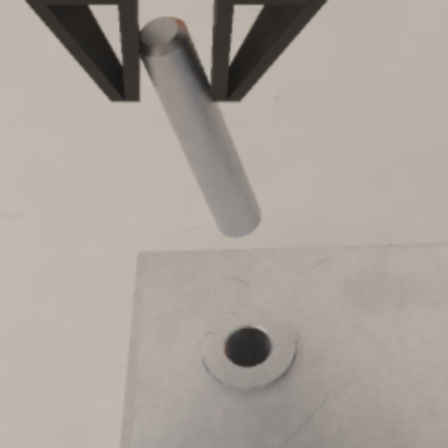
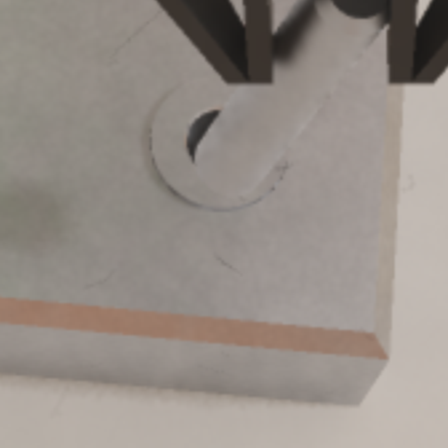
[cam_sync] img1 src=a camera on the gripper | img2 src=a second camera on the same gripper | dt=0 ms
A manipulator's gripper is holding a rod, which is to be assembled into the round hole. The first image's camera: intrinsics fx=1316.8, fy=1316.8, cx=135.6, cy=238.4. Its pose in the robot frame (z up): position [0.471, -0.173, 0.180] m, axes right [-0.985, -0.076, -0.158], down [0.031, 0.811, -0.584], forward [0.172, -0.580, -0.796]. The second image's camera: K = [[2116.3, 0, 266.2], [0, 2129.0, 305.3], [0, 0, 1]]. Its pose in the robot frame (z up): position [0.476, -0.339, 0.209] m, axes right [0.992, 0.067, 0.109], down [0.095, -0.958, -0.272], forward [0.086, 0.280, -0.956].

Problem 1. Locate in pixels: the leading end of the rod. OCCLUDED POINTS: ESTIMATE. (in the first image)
(240,222)

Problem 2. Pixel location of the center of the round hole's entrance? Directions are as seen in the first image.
(248,345)

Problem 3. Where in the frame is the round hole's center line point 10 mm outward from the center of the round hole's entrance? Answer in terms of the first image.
(241,306)

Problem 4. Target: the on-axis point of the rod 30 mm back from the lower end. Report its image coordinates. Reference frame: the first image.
(176,73)

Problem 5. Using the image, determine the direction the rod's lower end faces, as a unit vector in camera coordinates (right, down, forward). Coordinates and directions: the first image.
[0.31, 0.56, 0.77]

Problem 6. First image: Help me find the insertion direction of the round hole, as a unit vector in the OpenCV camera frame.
[0.16, 0.58, 0.80]

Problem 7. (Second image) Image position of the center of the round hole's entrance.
(220,140)

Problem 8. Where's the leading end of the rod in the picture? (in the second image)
(227,165)

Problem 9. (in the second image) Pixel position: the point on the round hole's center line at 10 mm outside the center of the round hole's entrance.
(230,102)

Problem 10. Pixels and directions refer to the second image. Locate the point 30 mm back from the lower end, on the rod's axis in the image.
(328,29)

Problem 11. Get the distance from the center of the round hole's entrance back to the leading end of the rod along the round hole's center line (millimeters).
17.2 mm

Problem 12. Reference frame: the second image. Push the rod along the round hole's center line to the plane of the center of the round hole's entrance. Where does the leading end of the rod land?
(210,228)

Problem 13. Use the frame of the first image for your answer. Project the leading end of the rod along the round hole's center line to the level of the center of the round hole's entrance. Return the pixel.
(252,293)

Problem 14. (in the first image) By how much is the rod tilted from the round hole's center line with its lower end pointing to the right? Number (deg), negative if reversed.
9

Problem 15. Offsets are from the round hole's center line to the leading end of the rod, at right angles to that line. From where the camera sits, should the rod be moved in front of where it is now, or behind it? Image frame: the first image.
in front

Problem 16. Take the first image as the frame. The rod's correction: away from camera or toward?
Toward the camera.

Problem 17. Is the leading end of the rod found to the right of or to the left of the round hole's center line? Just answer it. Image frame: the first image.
Right
